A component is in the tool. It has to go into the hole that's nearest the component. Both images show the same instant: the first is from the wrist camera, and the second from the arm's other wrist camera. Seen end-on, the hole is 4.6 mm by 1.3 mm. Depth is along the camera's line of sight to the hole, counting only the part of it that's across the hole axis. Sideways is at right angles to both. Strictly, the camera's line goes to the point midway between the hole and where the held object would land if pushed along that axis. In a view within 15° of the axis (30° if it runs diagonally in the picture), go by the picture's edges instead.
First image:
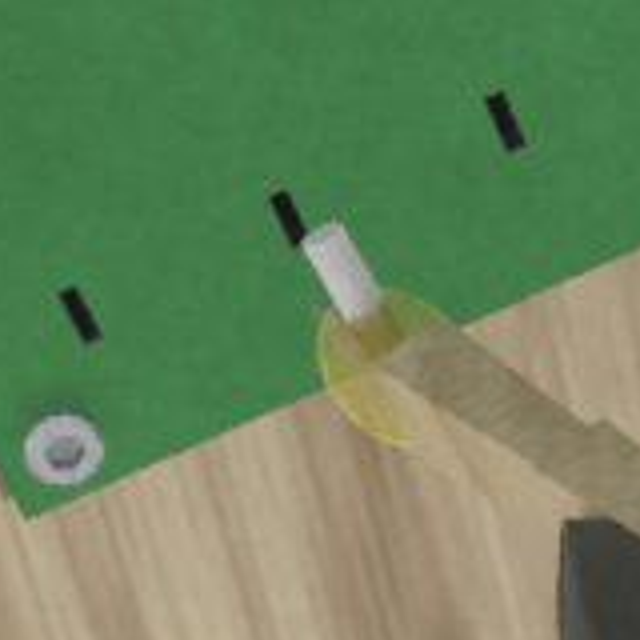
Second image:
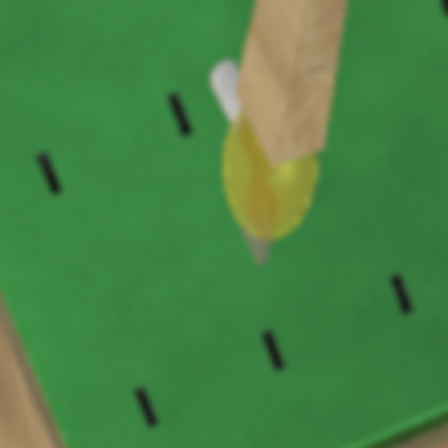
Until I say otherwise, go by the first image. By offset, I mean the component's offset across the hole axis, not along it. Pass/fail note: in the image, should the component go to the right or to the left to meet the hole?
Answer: To the right
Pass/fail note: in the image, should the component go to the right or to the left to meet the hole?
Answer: To the right
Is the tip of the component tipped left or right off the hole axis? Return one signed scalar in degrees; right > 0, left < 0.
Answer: -13
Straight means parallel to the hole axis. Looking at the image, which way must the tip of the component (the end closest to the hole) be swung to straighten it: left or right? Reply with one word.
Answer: right
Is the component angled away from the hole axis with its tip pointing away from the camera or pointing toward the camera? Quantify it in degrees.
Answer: Away, 7°
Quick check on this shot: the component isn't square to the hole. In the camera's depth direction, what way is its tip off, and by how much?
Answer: Away from the camera, 7°
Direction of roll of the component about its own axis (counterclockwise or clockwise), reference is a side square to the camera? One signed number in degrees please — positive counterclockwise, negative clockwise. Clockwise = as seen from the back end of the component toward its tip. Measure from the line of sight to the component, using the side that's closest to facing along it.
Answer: -26
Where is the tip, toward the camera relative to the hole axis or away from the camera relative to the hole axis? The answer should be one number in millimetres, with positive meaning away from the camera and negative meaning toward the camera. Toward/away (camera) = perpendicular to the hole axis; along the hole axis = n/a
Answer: -3.0
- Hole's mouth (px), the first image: (290, 220)
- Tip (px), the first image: (329, 323)
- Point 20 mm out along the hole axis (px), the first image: (362, 347)
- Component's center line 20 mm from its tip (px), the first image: (465, 410)
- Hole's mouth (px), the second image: (273, 350)
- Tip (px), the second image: (254, 247)
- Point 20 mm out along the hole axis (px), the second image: (276, 272)
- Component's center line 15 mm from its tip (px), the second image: (277, 130)
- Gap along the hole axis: 20.5 mm
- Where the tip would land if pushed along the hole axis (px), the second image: (254, 331)
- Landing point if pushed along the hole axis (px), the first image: (258, 195)
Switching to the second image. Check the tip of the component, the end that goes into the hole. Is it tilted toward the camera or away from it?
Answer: Toward the camera
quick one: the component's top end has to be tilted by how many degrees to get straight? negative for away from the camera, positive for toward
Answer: +13°
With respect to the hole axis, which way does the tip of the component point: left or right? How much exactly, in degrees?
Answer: Left, 8°
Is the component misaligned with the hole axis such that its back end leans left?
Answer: No
